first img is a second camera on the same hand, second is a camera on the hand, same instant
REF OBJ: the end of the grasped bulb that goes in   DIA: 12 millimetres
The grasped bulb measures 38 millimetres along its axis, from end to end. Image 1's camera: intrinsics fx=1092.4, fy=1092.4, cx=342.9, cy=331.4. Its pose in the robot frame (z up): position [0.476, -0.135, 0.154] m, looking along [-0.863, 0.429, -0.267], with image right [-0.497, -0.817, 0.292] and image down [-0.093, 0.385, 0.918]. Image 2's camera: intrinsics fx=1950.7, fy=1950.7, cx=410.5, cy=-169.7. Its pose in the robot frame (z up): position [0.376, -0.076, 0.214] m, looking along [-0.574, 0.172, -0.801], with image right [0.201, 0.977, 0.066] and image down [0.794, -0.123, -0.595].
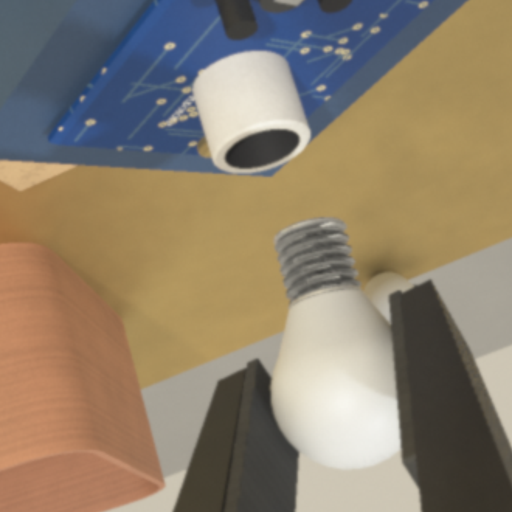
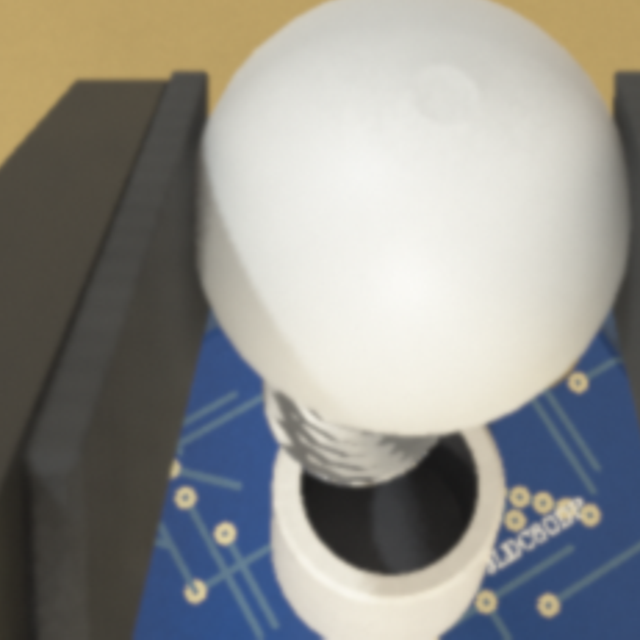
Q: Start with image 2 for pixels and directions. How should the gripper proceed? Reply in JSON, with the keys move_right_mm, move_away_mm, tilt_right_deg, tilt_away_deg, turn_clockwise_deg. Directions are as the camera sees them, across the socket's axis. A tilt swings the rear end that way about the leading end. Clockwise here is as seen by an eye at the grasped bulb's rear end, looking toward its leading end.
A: {"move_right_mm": 3.2, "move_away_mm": 0.3, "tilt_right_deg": -4, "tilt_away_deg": -2, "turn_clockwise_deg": 0}
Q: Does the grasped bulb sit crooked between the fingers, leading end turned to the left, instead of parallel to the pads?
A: yes
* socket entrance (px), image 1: (262, 149)
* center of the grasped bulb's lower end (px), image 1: (308, 230)
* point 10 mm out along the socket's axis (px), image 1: (279, 204)
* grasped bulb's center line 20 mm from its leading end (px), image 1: (338, 352)
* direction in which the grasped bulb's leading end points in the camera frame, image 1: [-0.23, -0.95, 0.22]
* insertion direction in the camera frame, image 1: [-0.29, -0.92, 0.27]
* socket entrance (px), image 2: (389, 483)
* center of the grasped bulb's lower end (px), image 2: (353, 397)
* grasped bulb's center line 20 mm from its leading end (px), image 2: (395, 257)
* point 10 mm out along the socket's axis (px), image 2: (398, 433)
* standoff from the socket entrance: 16.0 mm
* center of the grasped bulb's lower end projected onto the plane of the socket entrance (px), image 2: (344, 479)
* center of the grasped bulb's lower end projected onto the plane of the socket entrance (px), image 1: (280, 141)
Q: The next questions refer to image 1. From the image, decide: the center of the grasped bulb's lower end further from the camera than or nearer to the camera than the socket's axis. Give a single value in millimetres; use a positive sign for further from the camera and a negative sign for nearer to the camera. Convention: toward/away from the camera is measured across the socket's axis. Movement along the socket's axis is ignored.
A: -0.7
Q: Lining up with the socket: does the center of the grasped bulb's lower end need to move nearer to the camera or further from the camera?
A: further
